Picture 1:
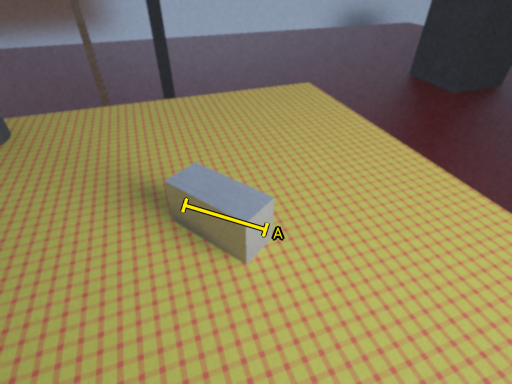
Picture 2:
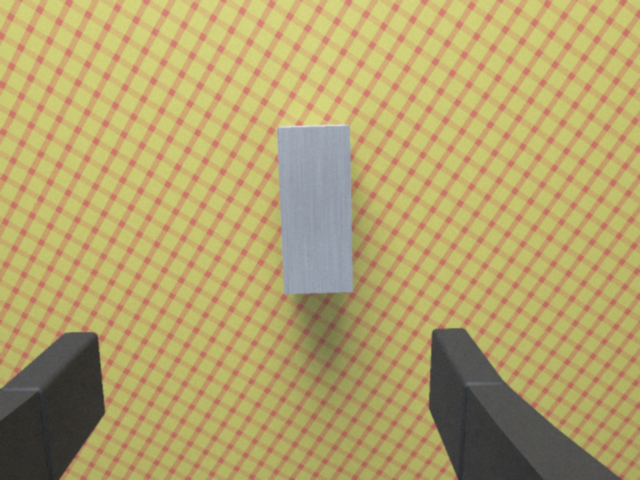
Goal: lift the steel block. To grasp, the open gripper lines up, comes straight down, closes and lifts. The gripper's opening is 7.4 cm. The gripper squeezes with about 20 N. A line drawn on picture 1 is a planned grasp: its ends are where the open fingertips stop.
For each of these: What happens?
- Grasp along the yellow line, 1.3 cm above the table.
A finger hits the steel block on the way in.
